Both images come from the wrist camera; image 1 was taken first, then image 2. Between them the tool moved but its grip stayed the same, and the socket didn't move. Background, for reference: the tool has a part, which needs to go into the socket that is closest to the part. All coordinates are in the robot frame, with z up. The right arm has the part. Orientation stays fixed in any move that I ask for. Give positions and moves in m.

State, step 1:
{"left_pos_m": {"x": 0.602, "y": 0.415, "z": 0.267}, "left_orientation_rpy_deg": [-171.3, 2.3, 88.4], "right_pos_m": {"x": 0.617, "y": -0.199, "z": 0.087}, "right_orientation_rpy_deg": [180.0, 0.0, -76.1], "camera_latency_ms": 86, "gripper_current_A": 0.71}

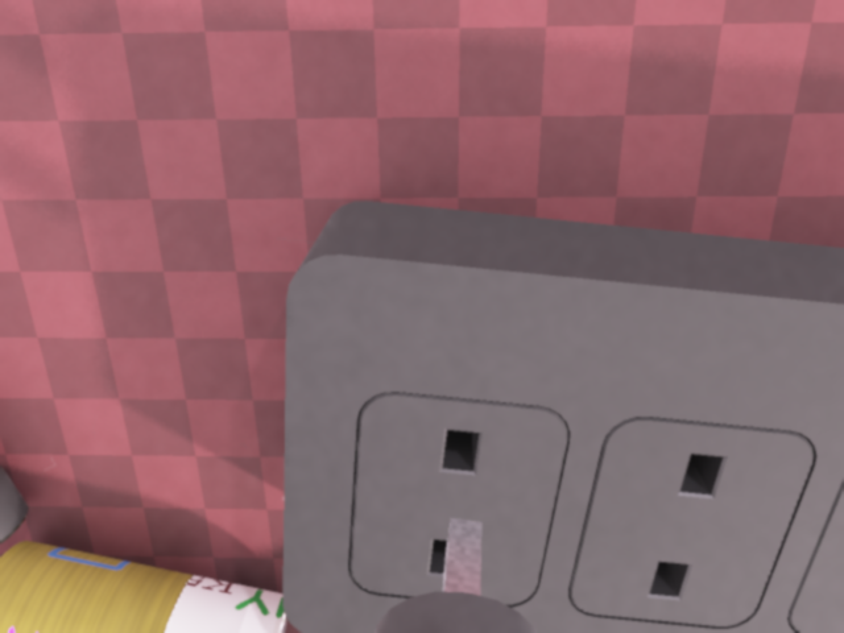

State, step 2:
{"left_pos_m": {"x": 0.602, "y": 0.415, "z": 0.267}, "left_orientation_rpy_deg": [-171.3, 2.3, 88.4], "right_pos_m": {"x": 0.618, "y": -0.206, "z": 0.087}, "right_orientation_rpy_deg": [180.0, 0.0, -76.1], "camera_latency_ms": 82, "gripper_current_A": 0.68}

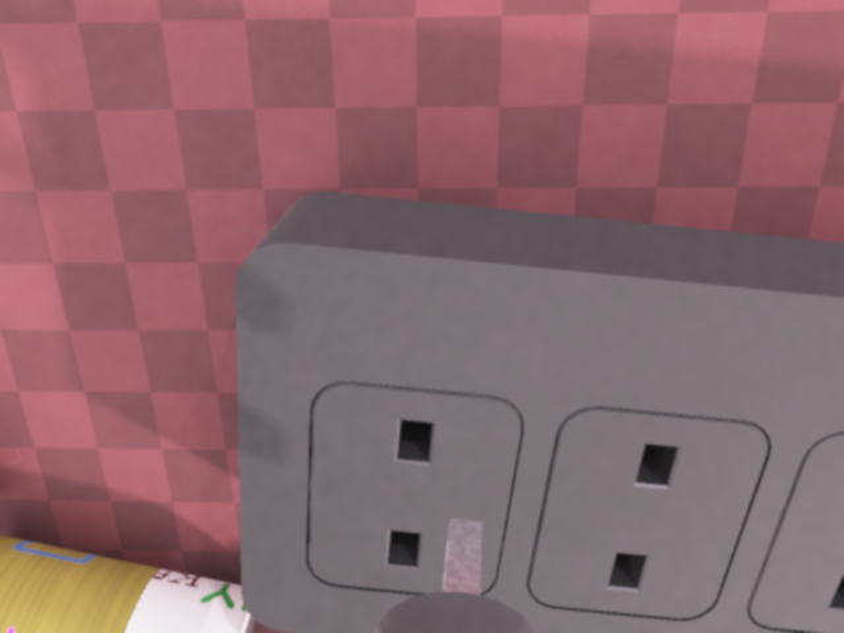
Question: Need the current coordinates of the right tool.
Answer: {"x": 0.618, "y": -0.206, "z": 0.087}

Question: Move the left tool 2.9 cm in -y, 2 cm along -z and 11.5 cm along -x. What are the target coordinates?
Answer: {"x": 0.487, "y": 0.386, "z": 0.247}

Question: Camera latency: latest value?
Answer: 82 ms

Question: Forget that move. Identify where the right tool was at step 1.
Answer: {"x": 0.617, "y": -0.199, "z": 0.087}
